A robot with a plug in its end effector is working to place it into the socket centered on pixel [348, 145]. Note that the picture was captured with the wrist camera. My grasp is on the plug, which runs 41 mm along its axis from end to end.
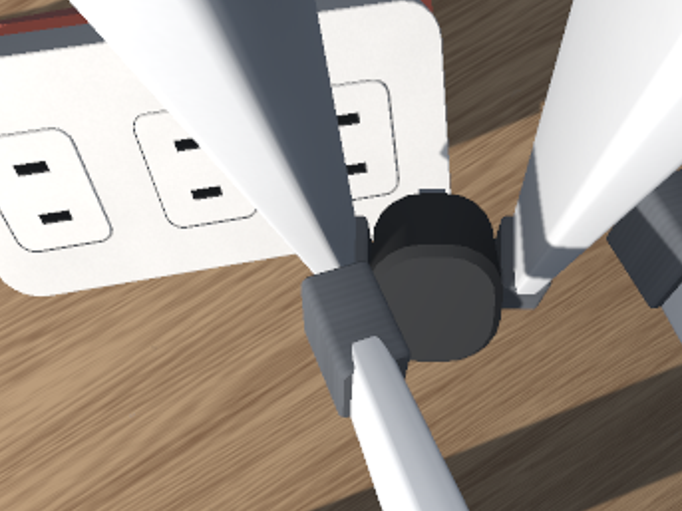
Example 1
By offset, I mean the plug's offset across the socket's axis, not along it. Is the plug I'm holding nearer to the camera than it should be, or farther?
It's farther than it should be.

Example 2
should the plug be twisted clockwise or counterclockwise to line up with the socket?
counterclockwise

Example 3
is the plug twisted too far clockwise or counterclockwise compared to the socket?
clockwise

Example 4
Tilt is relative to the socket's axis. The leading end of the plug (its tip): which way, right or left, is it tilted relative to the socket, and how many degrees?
Right, 10.0°

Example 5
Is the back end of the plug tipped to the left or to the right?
left

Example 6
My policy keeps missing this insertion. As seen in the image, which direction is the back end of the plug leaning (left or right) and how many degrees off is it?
Left, 10.0 degrees

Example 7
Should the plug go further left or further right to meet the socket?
left
